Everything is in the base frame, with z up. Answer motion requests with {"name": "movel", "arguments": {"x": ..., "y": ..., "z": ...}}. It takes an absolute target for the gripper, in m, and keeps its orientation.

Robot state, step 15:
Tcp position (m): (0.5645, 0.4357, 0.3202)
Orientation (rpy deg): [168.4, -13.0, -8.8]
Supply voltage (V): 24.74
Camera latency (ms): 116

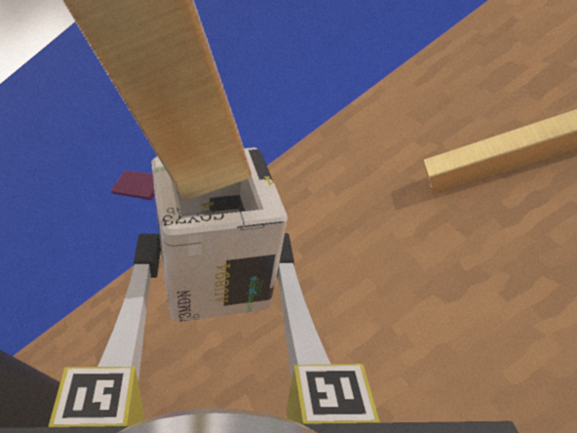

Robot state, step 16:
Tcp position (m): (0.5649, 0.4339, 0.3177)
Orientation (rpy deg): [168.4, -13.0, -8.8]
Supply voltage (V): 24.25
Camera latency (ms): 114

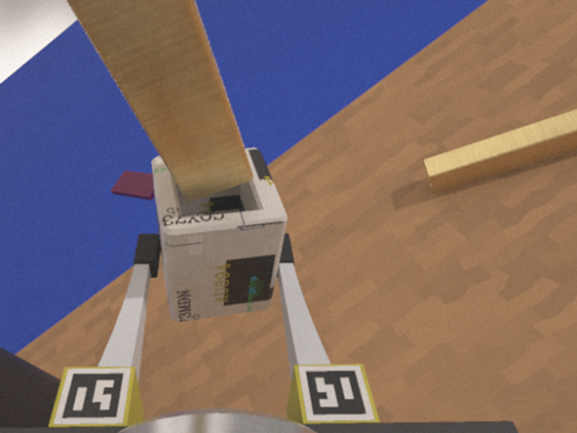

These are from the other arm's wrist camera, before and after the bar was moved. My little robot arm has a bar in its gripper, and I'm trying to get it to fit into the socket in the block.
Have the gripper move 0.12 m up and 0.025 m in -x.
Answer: {"name": "movel", "arguments": {"x": 0.5399, "y": 0.4339, "z": 0.4377}}
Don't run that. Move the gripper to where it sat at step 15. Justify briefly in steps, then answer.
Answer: Now at (0.5649, 0.4339, 0.3177)
Move by (-0.0004, 0.0018, 0.0025)
x: 0.5649 - 0.0004 = 0.5645
y: 0.4339 + 0.0018 = 0.4357
z: 0.3177 + 0.0025 = 0.3202
So: {"name": "movel", "arguments": {"x": 0.5645, "y": 0.4357, "z": 0.3202}}
